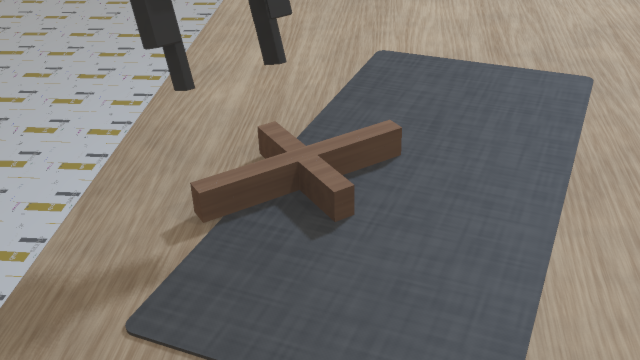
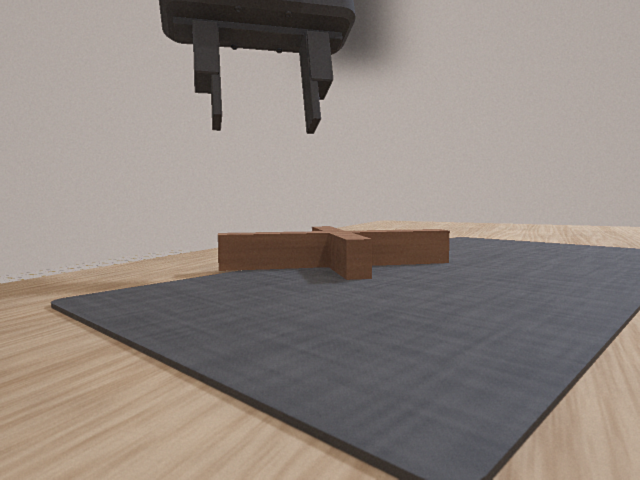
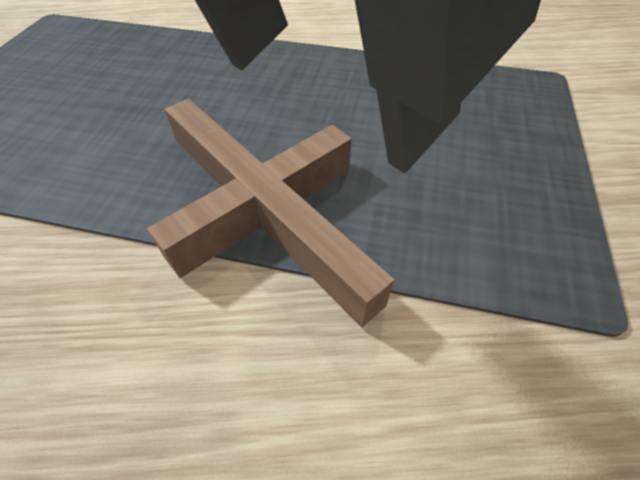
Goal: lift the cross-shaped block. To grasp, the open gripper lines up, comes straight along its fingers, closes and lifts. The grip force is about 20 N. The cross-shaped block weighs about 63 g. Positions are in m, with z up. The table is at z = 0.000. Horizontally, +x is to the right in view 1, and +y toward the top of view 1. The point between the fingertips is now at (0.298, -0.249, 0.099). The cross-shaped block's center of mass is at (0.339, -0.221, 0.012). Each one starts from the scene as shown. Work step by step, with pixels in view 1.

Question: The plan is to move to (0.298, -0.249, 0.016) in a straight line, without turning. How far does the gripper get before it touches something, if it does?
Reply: Path of the gripper's tip: (231, 76) to (242, 185)
Height above the table: 0.099 m to 0.016 m
After 0.071 m, a finger hits the cross-shaped block at (191, 184).
Answer: About 0.071 m

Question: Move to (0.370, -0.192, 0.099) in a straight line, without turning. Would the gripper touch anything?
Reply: Path of the gripper's tip: (231, 76) to (342, 41)
Height above the table: 0.099 m to 0.099 m
Nothing is in the way.
Answer: No

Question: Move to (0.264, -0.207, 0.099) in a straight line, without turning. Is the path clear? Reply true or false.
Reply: Path of the gripper's tip: (231, 76) to (189, 53)
Height above the table: 0.099 m to 0.099 m
Nothing is in the way.
Answer: true

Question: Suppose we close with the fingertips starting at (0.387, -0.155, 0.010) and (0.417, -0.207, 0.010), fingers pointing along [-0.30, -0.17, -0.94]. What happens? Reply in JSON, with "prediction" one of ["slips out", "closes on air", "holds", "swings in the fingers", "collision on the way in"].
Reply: Open fingertips: (362, 126) and (405, 157)
Their height above the table: 0.010 m
Way in: clear.
The fingers overlap it by 0.017 m from their tips.
Width at the pads: 0.016 m
Once gripped, the pads press on it head-on.
Weight: about 63 g
Center of mass: (302, 167)
The pads can hold that.
Answer: {"prediction": "holds"}

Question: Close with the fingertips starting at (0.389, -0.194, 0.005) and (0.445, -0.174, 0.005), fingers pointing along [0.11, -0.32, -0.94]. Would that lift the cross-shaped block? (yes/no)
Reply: Open fingertips: (367, 156) and (437, 142)
Their height above the table: 0.005 m
Way in: a finger hits the cross-shaped block at (362, 128).
Answer: no

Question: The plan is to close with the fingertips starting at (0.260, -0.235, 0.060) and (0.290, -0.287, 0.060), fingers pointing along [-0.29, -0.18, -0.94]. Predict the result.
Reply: Open fingertips: (183, 122) and (219, 158)
Their height above the table: 0.060 m
Way in: clear.
Between the pads: nothing. They close 0.034 m short of it.
Answer: The fingers miss it, and close on air.
